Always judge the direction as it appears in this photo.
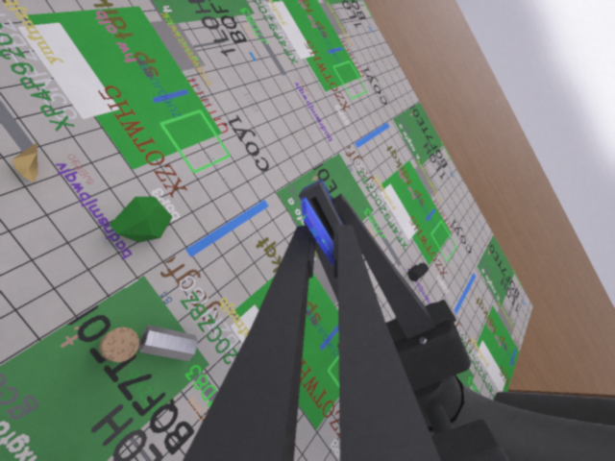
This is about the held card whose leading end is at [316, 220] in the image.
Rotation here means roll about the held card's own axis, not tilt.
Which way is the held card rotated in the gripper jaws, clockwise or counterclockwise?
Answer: Counterclockwise

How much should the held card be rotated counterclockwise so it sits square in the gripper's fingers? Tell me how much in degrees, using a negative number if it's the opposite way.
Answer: -29.0
